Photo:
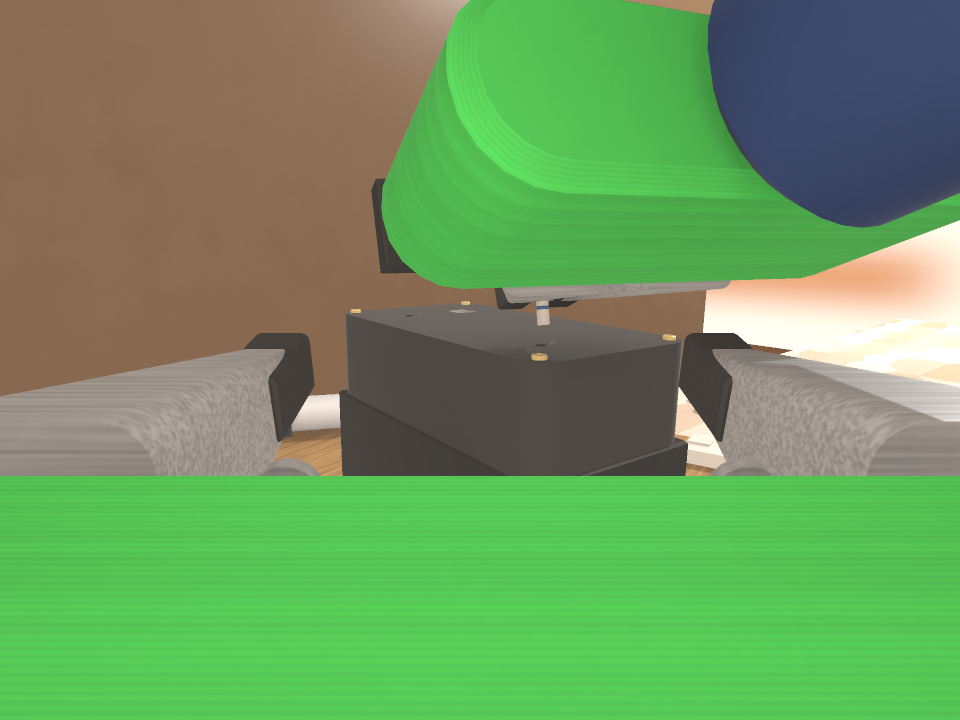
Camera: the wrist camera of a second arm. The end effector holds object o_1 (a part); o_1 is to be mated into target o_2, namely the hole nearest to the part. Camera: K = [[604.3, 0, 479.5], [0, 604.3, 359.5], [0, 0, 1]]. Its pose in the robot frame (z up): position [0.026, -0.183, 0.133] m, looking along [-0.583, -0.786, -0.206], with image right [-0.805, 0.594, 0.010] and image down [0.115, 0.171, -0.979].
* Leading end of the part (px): (543, 325)
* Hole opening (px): (540, 345)
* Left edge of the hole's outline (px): (533, 345)
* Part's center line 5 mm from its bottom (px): (542, 307)
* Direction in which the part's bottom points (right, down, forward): [0.07, 1.00, 0.04]
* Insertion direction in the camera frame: [-0.01, 0.98, 0.21]
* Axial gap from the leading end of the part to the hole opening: 7 mm
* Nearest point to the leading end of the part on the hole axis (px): (540, 322)
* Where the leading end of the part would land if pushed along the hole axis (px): (542, 348)

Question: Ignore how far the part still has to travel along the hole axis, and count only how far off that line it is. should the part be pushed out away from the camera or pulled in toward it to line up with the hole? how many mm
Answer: pushed out away from the camera, 5 mm

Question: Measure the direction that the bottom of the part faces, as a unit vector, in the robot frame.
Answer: [0.03, 0.19, -0.98]

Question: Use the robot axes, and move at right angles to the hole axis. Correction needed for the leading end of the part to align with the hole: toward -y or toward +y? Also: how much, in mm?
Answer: -y, 4 mm

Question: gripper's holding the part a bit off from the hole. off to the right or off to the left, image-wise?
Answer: to the right

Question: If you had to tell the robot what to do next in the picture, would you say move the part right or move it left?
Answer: I'd say move it left.

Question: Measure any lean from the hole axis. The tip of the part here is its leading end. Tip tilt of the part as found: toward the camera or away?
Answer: As found, the tip is tilted 9.2° toward the camera.

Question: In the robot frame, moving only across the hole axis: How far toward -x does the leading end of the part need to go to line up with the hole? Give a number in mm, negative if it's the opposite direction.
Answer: 3

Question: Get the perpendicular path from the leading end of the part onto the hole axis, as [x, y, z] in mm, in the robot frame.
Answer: [-2.8, -4.3, 0.0]

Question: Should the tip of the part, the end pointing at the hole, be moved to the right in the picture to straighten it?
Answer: No

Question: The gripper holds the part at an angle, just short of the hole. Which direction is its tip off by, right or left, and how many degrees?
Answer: Right, 5.8 degrees
